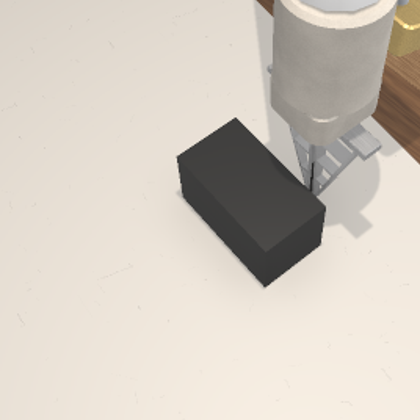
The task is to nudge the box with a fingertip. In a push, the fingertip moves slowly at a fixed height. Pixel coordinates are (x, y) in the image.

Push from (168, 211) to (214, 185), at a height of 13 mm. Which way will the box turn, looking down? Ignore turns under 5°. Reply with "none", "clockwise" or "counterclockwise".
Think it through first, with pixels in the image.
In the image, it goes mostly right.
The center of mass is at (250, 201). Projected to the push's height, it's at (250, 212).
The push's line passes above the center of mass.
Pushing right, above the center of mass, turns it clockwise.
Answer: clockwise
